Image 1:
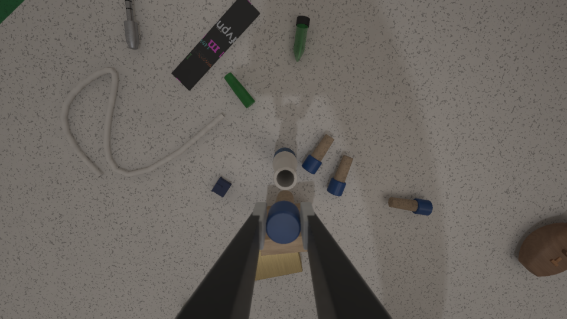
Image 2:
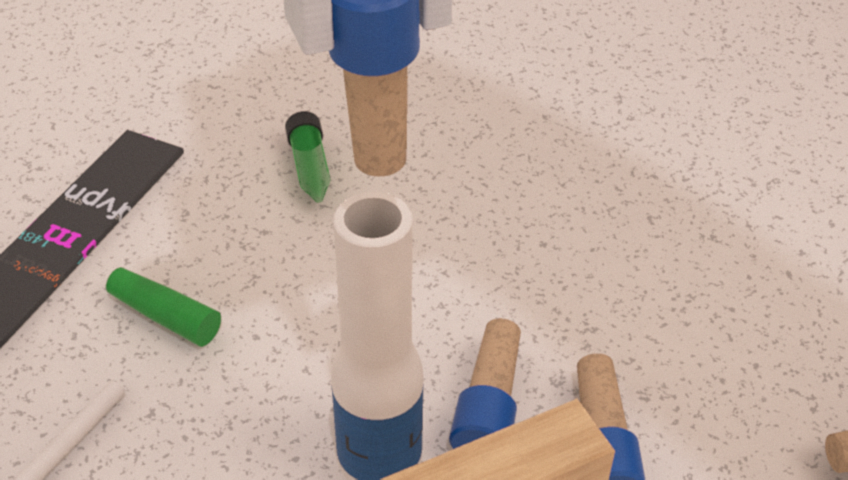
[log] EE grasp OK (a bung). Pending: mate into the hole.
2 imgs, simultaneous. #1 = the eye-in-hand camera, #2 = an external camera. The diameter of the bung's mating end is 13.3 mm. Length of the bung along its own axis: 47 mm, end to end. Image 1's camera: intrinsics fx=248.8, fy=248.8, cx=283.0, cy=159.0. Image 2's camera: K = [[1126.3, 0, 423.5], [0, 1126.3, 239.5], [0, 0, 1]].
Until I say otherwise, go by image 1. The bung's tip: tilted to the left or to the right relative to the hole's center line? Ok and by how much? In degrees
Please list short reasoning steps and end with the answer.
Tip at (285, 198)
30 mm back along its center line: (284, 215)
If it were straight, that would be at (285, 214)
The difference has a component of 1.7 px to the left
At about 1.72 px/mm, that's 1.7 / 1.72 = 1.0 mm
Its back end leans asin(1.0 / 30) = 2° that way, so its tip points to the right
Answer: 2° right
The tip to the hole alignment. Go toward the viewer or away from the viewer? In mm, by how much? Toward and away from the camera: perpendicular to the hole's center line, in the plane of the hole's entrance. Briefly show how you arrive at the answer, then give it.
Image 1: tip at (285, 198), hole at (285, 178)
Image 2: tip at (380, 158), hole at (372, 217)
Let g be the gap along the axis, d the offset away from image 1's camera, and s the offset to the right in image 1
s ≈ -0.5 mm
In image 1 it looks 13.6 mm out along the axis: 0.24 g + 0.97 d = 13.6
In image 2 it looks 13.1 mm out along the axis: 0.72 g - 0.66 d + 0.23 s = 13.1
Solving: g = 25.4 mm, d = 7.7 mm
Answer: 7.7 mm toward
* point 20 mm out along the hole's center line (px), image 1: (285, 185)
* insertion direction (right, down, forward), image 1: [0.00, -0.17, 0.99]
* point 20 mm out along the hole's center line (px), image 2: (371, 155)
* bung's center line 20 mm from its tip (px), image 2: (376, 88)
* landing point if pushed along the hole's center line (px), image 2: (382, 238)
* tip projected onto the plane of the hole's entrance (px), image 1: (285, 187)
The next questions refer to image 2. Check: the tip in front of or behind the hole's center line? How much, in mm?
7.4 mm in front
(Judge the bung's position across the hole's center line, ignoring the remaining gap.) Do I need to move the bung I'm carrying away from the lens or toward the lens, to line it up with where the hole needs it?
I need to move it away from the lens.
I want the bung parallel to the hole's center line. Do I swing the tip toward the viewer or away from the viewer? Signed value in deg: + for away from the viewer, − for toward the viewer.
-1
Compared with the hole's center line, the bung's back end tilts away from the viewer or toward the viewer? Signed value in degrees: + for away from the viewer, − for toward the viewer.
-1
